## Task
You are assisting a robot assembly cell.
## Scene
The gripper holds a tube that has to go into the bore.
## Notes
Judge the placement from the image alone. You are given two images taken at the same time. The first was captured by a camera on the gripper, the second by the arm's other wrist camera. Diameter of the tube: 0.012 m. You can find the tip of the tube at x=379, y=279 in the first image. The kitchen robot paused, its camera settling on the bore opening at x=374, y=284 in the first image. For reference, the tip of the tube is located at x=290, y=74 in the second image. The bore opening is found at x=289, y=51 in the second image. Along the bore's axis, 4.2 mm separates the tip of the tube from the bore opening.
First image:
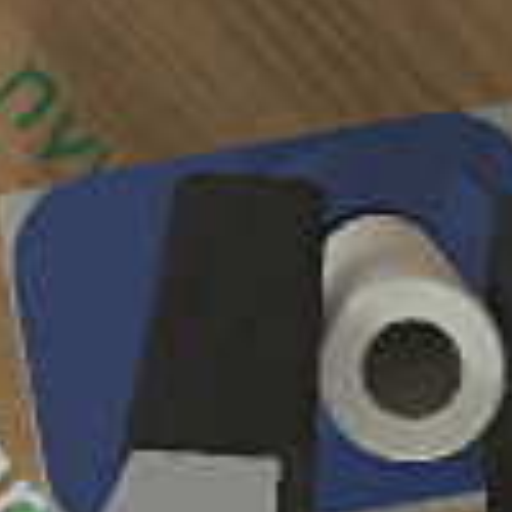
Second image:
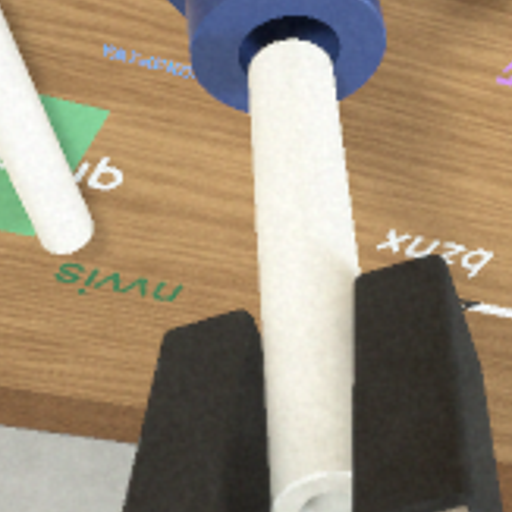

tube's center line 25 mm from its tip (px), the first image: x=387, y=302
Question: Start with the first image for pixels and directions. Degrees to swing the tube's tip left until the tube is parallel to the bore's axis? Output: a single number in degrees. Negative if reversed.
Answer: +1
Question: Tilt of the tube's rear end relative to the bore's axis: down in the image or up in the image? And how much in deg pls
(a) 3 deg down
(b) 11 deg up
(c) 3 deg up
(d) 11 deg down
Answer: d
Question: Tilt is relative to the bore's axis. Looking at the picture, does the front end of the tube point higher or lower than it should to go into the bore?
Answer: higher
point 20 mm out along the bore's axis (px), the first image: x=383, y=260
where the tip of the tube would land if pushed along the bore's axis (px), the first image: x=377, y=284
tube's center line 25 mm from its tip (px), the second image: x=301, y=192
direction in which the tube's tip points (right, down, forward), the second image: [-0.09, -0.54, 0.84]
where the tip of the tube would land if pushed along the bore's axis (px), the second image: x=287, y=52
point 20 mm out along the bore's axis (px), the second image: x=306, y=159
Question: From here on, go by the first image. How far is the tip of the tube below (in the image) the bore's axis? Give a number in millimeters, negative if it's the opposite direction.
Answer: -0.1
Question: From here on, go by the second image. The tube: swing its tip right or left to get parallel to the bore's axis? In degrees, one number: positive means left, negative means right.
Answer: +2
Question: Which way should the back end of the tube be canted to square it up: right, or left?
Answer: It should be canted right.
